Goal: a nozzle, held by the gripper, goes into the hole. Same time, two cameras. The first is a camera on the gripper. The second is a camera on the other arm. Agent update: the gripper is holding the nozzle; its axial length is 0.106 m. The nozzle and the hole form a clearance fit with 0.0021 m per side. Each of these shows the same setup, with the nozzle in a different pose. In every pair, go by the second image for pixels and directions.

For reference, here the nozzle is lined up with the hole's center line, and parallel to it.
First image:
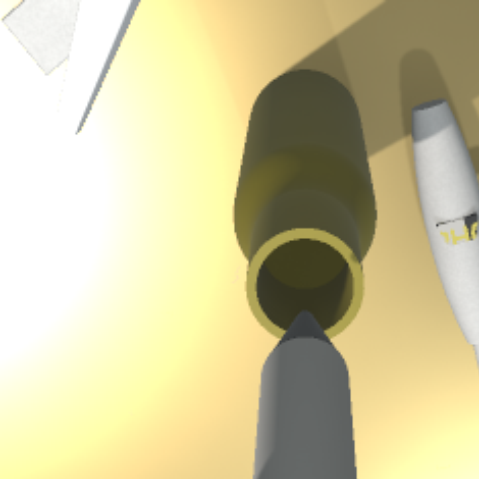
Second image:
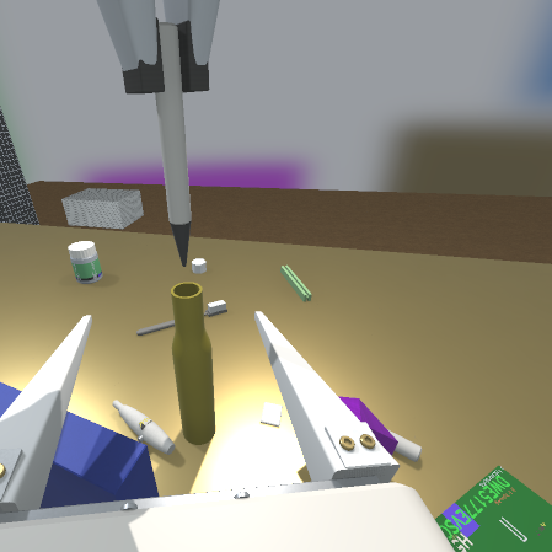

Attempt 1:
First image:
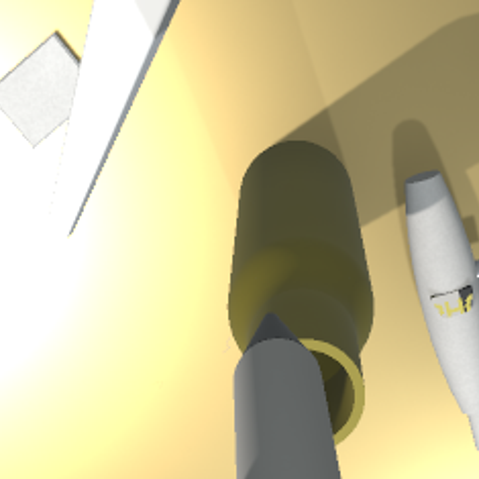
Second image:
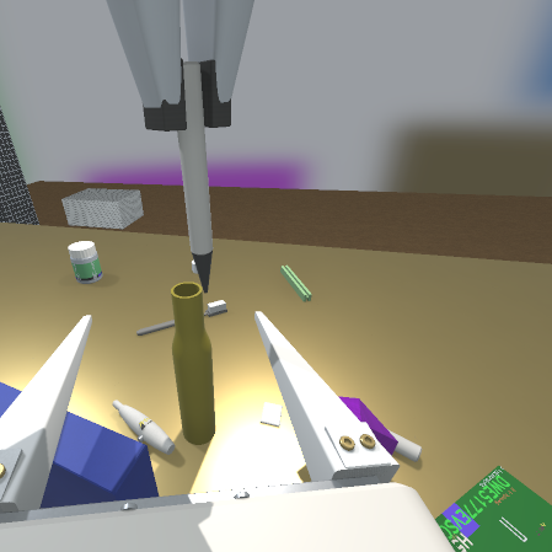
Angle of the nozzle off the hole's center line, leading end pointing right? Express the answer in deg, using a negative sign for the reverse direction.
+2
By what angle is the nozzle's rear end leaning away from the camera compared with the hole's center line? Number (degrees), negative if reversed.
-1
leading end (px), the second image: [205, 292]
